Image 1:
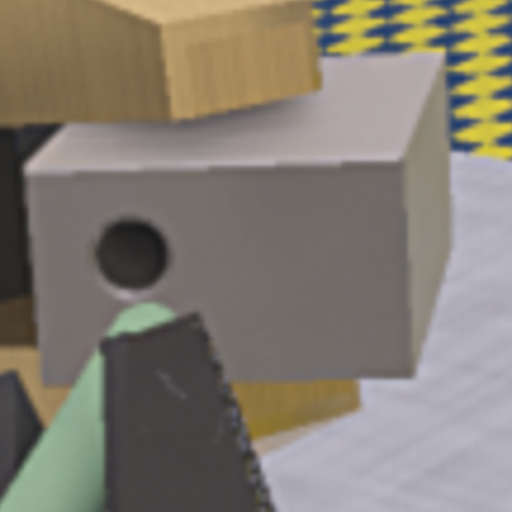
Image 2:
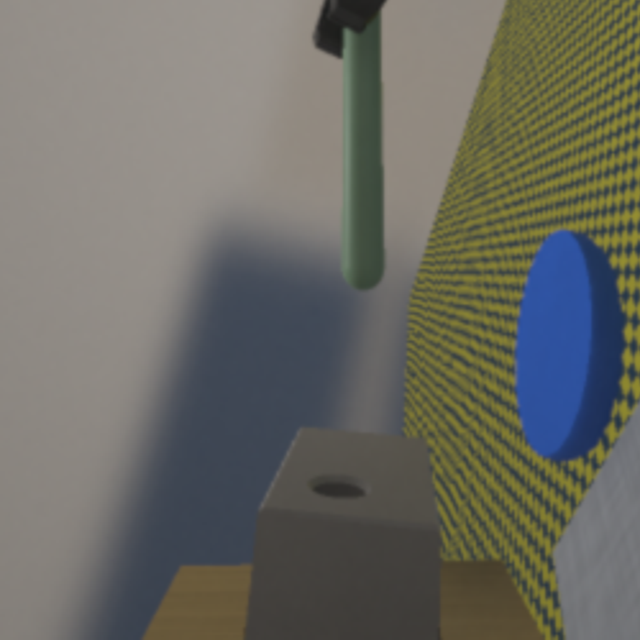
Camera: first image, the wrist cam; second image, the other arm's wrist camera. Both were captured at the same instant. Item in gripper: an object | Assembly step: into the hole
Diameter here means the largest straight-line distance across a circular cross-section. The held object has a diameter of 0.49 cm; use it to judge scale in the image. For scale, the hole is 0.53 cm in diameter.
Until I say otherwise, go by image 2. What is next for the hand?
Tilt the object's rear end 4 degrees right and 4 degrees towards the camera, pivoting on its leading end. Shift the object 1.2 mm left and 4.3 mm towards the camera. Then slide it straight in.
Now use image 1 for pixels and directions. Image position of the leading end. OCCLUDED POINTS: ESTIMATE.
[151, 334]
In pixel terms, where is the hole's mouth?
[130, 257]
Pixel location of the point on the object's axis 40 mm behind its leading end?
[72, 476]
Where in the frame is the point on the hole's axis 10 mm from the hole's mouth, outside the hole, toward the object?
[106, 292]
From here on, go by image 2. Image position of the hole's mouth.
[339, 485]
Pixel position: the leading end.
[363, 290]
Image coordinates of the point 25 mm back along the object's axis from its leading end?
[362, 79]
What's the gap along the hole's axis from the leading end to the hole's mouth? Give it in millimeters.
17.7 mm
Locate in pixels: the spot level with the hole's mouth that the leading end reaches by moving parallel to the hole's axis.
[352, 472]
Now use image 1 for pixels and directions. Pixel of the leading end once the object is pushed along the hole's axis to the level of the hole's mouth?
[191, 269]
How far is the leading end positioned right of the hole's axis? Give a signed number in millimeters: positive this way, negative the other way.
4.4
